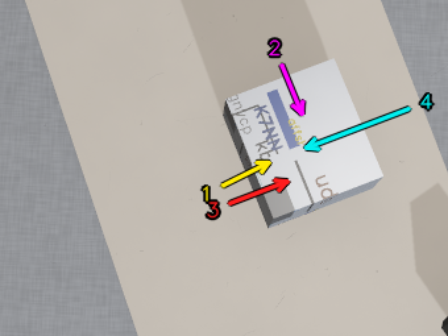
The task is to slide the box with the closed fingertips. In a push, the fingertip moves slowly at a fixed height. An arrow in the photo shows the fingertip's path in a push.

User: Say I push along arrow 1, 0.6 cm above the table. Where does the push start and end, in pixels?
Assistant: From (223, 185) to (268, 162)

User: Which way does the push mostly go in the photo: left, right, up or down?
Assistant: right

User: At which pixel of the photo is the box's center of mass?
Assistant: (300, 144)

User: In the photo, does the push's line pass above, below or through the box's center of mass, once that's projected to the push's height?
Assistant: Through it

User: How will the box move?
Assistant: It slides along with almost no turn.
